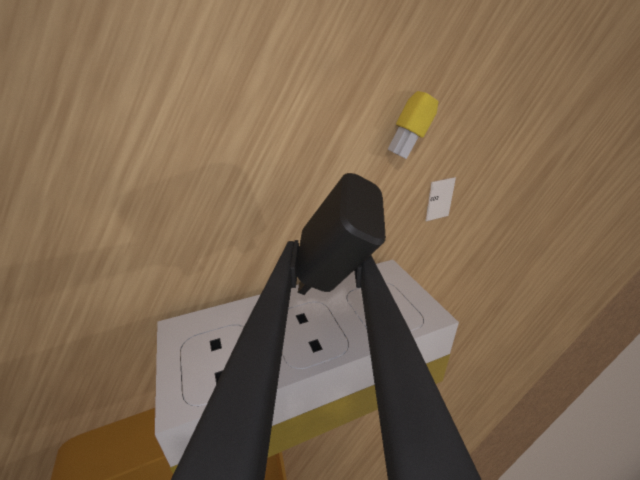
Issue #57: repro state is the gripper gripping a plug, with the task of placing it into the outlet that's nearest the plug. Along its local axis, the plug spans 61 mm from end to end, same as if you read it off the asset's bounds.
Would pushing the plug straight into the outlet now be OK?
No. Tilt the plug's rear end 28 degrees left and 21 degrees away from the camera, pivoting on its tip. Twist it 23 degrees counterclockwise, as seen from its rear end. Shift the plug 1.3 mm right and 14.8 mm toward the camera. Then slide it straight in.
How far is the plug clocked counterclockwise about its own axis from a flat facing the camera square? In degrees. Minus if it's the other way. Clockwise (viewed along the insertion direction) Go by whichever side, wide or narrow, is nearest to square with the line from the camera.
+26
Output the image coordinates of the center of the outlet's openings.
[308, 331]
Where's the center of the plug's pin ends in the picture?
[303, 273]
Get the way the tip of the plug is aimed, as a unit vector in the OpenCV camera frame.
[-0.49, 0.57, 0.66]
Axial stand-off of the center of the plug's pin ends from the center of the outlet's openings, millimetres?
30.3 mm
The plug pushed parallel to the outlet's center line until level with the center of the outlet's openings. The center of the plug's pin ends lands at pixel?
[305, 313]
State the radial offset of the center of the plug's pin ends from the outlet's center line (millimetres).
14.8
